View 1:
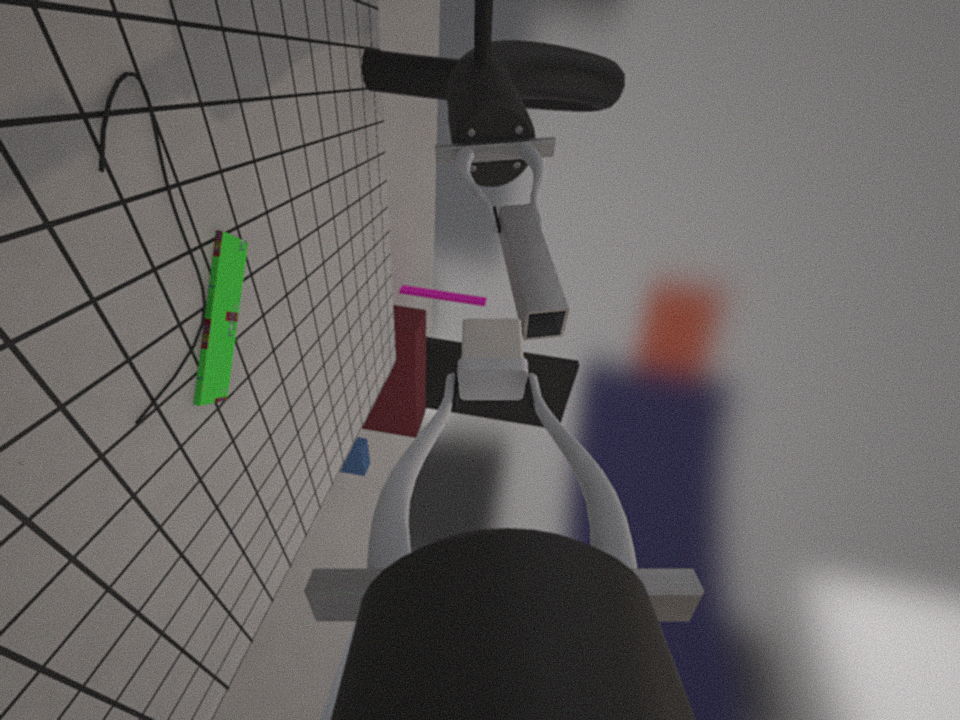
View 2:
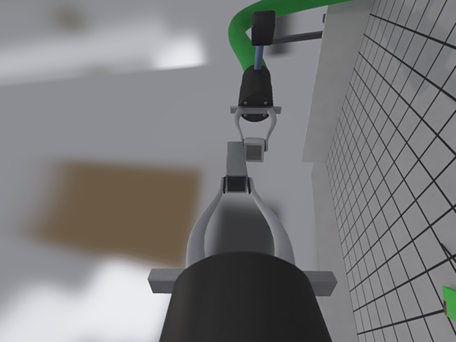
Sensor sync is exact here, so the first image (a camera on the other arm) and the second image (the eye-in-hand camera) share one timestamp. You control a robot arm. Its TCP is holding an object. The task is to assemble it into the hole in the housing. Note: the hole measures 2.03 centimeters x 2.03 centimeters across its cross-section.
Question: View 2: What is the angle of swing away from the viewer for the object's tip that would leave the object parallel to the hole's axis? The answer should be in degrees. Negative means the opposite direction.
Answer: +5

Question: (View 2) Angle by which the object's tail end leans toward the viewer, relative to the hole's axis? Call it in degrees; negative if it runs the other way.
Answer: -5

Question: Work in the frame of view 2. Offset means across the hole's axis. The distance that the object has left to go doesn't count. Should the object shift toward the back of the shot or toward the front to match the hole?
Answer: Toward the back

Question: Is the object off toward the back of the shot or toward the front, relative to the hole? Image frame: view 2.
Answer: Toward the front

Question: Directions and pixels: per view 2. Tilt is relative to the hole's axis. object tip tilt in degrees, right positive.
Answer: -7

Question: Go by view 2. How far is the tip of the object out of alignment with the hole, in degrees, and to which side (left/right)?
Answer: 7 degrees, left

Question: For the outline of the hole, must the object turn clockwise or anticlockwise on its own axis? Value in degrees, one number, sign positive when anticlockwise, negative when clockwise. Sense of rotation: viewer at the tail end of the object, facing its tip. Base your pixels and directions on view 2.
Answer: +1
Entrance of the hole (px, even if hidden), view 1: (491, 335)
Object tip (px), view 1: (545, 324)
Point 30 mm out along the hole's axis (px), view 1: (490, 287)
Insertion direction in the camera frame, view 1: [0.00, 0.86, -0.51]
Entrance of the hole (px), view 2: (254, 152)
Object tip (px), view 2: (235, 148)
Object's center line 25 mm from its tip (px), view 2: (235, 156)
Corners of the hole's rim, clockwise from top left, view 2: (246, 145), (262, 145), (261, 160), (246, 159)
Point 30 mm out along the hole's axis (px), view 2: (254, 160)
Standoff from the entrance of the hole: 2.2 mm
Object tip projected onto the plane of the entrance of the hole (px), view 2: (235, 148)
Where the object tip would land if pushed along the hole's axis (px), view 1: (545, 328)

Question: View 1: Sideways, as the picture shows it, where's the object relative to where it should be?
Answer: Too far right

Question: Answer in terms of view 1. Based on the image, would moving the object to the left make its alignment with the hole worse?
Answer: No

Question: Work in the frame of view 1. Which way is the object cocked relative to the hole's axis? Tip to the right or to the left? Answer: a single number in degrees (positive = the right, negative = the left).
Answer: +7

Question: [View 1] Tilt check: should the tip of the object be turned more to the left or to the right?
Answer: left

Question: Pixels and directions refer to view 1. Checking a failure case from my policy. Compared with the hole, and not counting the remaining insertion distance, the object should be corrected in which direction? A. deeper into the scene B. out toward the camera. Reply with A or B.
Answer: A

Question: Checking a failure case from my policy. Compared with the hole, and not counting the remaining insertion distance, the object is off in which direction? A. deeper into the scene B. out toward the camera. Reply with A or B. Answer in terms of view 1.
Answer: B
